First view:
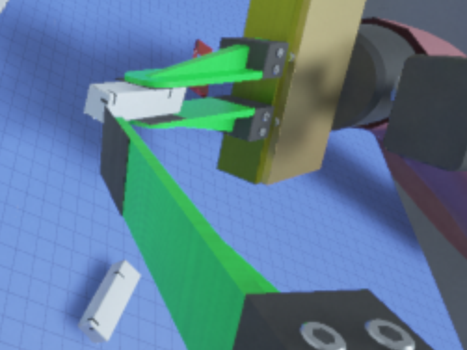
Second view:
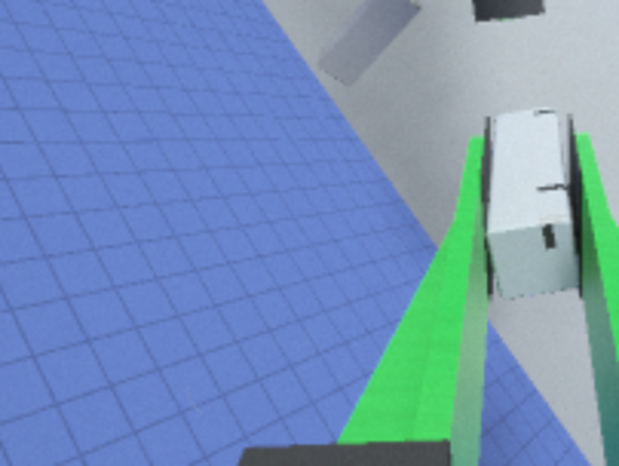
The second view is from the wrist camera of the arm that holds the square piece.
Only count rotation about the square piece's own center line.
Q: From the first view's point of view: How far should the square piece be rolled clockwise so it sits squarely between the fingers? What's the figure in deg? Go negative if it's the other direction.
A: -8
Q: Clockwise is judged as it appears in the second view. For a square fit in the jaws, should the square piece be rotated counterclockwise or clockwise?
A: Clockwise
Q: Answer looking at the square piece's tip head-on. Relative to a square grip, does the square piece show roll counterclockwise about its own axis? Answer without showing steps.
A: No
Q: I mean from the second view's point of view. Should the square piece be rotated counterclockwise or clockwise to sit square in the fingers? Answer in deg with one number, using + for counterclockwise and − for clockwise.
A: -8
